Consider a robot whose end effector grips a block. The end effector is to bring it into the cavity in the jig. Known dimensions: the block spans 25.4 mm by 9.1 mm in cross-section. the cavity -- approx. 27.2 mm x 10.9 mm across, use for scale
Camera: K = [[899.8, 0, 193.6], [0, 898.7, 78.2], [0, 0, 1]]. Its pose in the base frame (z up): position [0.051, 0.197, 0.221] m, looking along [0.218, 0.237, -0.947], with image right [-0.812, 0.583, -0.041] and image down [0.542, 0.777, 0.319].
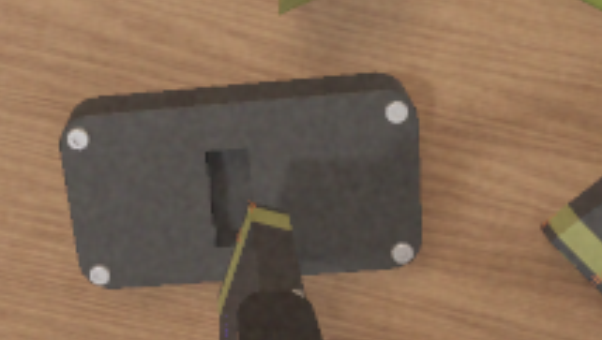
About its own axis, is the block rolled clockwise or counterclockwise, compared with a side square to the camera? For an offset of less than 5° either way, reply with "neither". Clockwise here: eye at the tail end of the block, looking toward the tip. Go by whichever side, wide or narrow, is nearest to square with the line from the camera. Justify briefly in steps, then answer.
Across its tip, its midline runs from (233, 248) to (270, 258)
Square to the camera, that would run from (232, 255) to (271, 251)
So it's rolled about 23° clockwise
Answer: Clockwise
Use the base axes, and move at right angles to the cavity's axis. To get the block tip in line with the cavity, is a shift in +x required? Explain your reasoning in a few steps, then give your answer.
Move right ≈ -4.7 mm, along [-0.83, 0.56, 0.00]
Move away from the camera ≈ -2.5 mm, along [0.56, 0.83, 0.00]
x: -4.7 × -0.83 + -2.5 × 0.56 = 2.5 mm
Answer: Yes
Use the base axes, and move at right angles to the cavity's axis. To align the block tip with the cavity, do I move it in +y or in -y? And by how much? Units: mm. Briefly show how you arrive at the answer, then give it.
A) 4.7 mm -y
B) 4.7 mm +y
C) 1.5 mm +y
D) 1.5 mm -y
Move right ≈ -4.7 mm, along [-0.83, 0.56, 0.00]
Move away from the camera ≈ -2.5 mm, along [0.56, 0.83, 0.00]
y: -4.7 × 0.56 + -2.5 × 0.83 = -4.7 mm
Answer: A
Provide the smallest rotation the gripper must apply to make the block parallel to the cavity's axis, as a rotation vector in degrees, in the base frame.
[1, 2, 0]
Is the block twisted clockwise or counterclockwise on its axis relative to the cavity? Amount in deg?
22° clockwise
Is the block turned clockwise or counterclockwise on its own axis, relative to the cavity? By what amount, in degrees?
22° clockwise
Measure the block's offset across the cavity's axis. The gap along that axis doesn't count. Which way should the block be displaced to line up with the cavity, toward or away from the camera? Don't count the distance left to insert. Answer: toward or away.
toward
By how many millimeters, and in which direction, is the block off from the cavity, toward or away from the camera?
2.5 mm away from the camera
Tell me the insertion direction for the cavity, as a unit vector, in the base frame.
[0.00, 0.00, -1.00]
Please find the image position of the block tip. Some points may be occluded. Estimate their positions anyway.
(252, 253)
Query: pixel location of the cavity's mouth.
(231, 198)
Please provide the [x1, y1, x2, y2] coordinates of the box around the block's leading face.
[217, 200, 287, 304]
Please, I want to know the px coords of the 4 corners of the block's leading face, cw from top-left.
(248, 200), (287, 210), (255, 304), (217, 295)
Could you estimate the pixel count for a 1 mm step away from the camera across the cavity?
3.6
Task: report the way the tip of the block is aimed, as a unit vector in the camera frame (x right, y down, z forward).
[0.00, -0.32, 0.95]
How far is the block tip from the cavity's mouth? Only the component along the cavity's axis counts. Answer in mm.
23.2 mm
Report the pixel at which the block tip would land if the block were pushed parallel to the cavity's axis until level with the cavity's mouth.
(250, 207)
